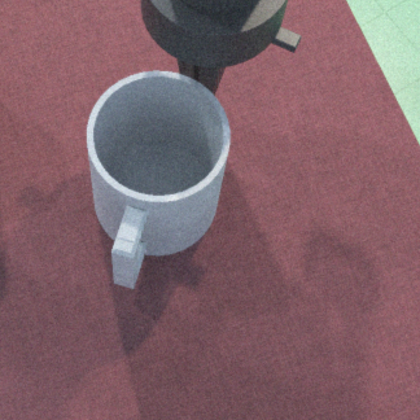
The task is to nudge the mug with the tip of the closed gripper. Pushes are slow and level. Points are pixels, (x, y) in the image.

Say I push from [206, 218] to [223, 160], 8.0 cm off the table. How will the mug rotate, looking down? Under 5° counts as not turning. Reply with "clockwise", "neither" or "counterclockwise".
counterclockwise

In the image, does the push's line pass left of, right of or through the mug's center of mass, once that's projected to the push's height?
Right of it

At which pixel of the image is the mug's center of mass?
[153, 181]
